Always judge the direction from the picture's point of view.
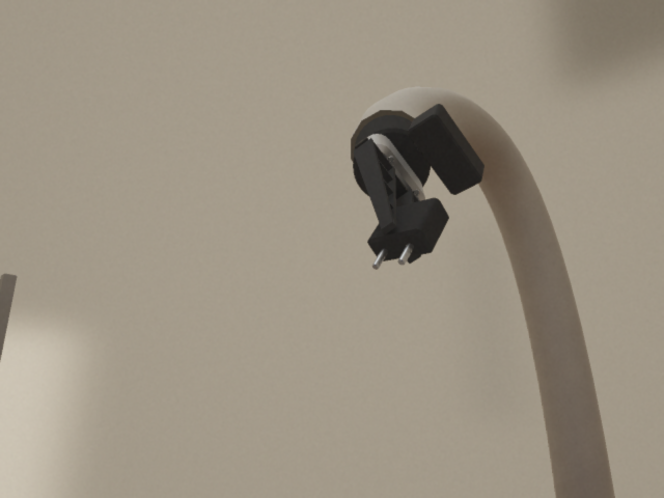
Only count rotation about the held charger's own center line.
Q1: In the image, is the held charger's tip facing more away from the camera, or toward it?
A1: Toward
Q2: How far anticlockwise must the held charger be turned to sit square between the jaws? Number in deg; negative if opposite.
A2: 8
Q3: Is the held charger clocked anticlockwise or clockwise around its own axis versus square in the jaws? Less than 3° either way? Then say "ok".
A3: Clockwise
